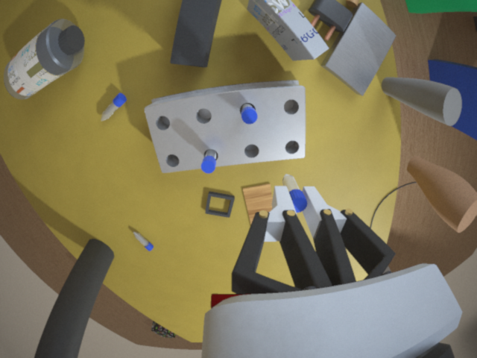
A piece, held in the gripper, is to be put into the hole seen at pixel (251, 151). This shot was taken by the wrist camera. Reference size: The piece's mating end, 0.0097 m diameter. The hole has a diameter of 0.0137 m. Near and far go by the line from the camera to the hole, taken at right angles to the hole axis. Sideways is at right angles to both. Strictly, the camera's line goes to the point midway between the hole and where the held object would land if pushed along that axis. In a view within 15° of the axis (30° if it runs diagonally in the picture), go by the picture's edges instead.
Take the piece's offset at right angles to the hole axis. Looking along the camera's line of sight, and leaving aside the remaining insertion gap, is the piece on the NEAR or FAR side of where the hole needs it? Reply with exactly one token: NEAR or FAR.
FAR

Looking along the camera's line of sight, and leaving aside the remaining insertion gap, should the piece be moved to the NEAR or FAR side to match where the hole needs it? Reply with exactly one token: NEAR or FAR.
NEAR

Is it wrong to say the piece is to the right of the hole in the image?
No

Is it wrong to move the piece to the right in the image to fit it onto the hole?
Yes

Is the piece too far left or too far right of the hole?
right

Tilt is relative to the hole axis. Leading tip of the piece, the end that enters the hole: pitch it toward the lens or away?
Toward the lens

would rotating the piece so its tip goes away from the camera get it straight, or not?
no
